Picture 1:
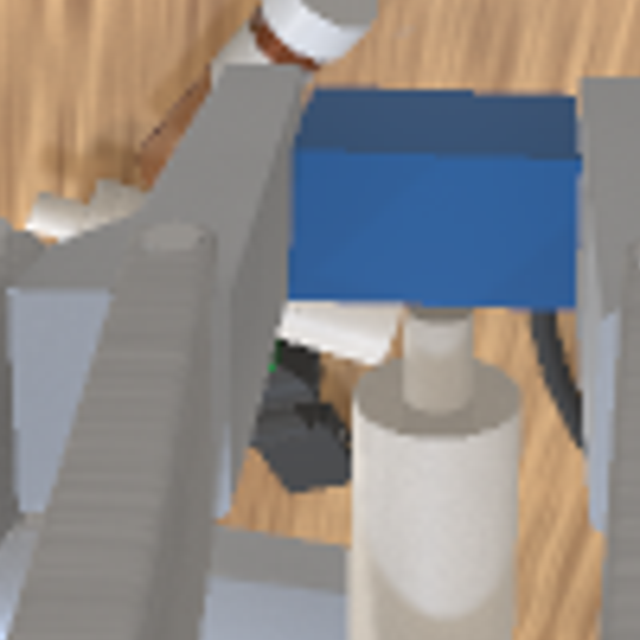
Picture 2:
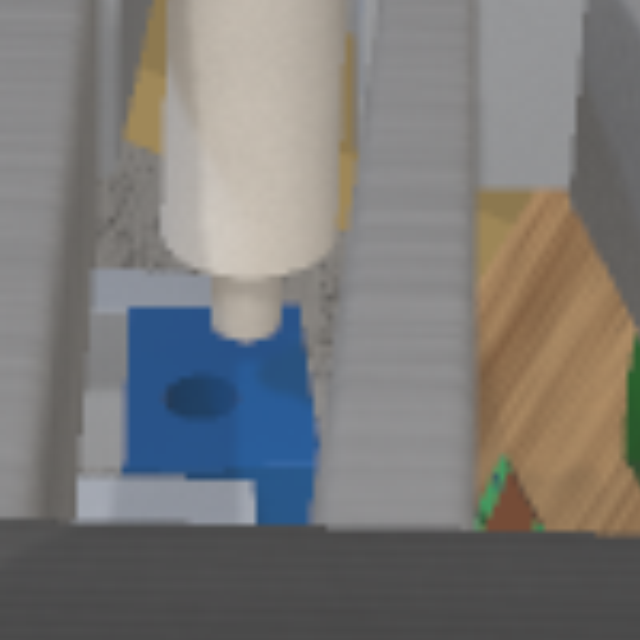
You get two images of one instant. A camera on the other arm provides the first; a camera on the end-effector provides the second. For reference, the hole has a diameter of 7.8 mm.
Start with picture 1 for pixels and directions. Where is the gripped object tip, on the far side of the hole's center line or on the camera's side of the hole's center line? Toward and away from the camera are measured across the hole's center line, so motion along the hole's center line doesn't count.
far side

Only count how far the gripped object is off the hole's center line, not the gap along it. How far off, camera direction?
4.3 mm too far from the camera.
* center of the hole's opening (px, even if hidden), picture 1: (408, 271)
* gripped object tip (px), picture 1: (439, 308)
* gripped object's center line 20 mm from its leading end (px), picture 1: (435, 476)
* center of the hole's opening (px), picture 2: (201, 397)
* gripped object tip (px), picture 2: (245, 322)
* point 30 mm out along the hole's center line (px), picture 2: (211, 120)
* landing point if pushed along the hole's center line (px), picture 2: (243, 377)
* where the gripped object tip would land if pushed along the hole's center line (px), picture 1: (441, 254)
